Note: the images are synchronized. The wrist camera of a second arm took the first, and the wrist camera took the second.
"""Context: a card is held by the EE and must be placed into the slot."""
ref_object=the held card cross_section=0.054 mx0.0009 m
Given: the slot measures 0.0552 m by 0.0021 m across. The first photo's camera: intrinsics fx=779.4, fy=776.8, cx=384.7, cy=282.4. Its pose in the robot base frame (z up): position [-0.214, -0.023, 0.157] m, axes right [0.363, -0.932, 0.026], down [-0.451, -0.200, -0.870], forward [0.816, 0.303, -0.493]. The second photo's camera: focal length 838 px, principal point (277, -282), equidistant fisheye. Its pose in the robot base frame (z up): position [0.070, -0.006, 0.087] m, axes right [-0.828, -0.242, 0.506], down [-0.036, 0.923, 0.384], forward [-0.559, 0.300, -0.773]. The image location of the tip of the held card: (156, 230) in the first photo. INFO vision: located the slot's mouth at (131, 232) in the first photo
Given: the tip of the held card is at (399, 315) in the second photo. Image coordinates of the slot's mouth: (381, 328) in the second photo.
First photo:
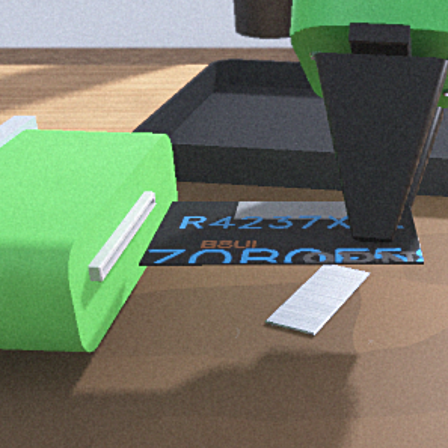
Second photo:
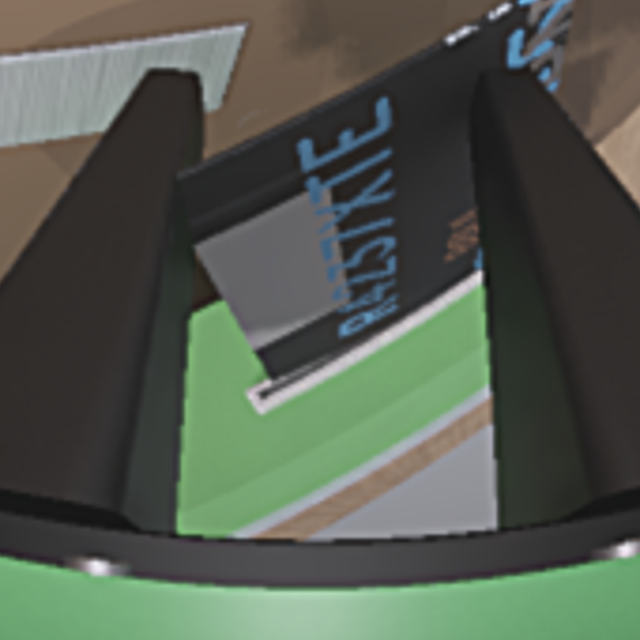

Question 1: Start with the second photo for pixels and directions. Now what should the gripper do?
Swing the card's tail end 3° to the right and 3° further from the camera, pivoting on its tip. Turn it 4° anticlockwise, as seen from its tail end. Shift the card 3.0 mm to the left. Then guide it straight in.

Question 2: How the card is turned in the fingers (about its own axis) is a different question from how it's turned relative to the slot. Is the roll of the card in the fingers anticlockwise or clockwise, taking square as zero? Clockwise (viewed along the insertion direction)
anticlockwise
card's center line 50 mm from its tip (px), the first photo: (308, 230)
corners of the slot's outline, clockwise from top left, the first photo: (153, 197), (154, 202), (103, 274), (102, 268)
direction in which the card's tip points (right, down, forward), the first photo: [-1.00, 0.01, -0.06]
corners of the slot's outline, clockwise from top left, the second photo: (257, 391), (486, 255), (492, 262), (263, 399)
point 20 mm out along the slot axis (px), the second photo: (386, 292)
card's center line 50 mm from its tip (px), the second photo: (396, 209)
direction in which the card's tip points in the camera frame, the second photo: [0.12, 0.85, 0.51]
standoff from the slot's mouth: 9.5 mm
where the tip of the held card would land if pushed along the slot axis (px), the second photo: (396, 330)
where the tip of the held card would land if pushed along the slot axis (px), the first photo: (128, 229)

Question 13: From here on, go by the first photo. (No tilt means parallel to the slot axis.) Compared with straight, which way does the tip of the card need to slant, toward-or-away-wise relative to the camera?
Away from the camera
